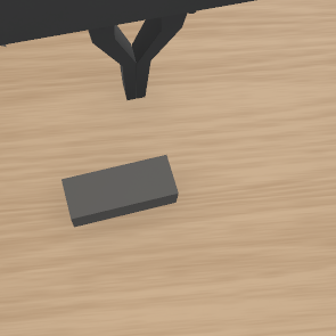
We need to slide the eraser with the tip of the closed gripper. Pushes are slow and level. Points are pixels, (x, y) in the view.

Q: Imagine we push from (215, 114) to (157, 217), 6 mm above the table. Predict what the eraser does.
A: It slides, and turns clockwise by about 30° (seen from above).

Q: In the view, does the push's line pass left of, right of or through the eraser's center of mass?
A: Right of it

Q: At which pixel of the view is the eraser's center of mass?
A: (120, 191)
